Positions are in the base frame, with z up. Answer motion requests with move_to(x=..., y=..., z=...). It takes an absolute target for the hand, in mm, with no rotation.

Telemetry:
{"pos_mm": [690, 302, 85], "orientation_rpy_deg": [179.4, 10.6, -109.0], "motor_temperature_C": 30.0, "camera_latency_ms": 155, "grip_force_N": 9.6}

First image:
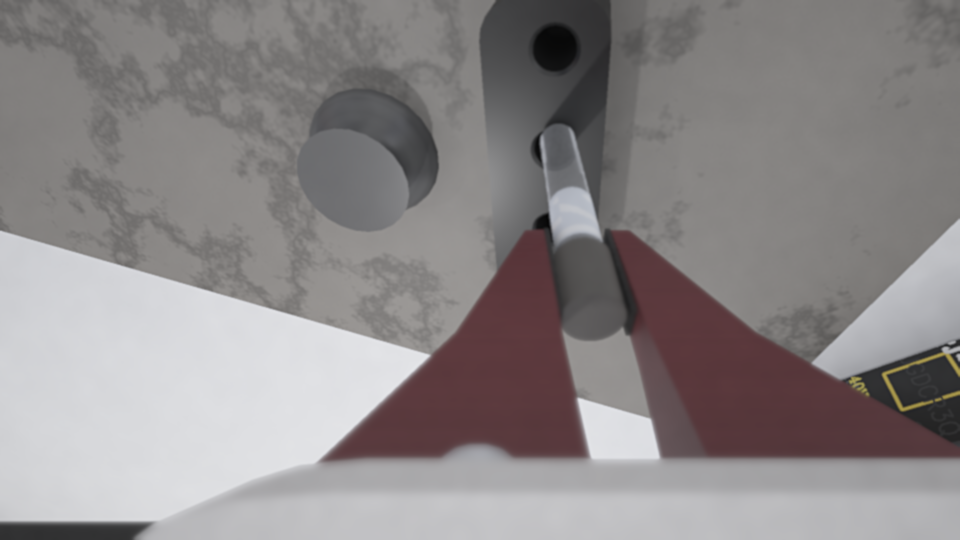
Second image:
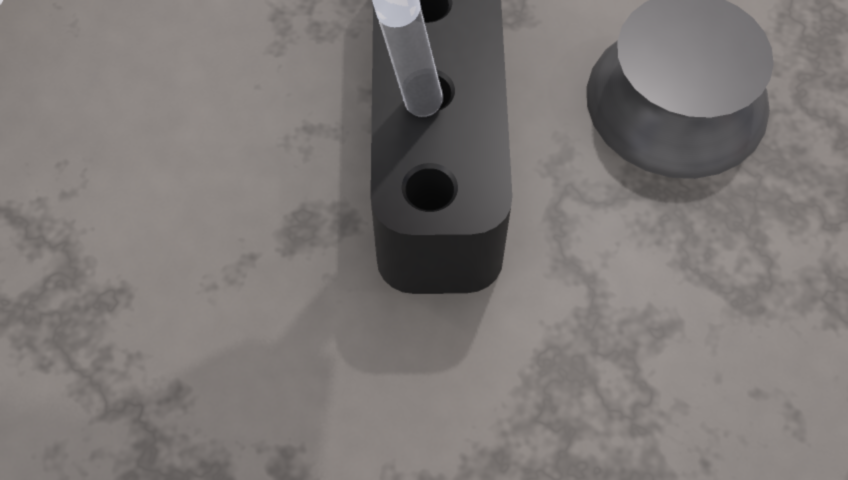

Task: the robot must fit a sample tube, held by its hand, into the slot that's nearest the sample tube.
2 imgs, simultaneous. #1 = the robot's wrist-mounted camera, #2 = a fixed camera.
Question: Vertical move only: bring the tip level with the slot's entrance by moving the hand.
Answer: move_to(x=690, y=302, z=84)
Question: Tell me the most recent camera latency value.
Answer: 155 ms
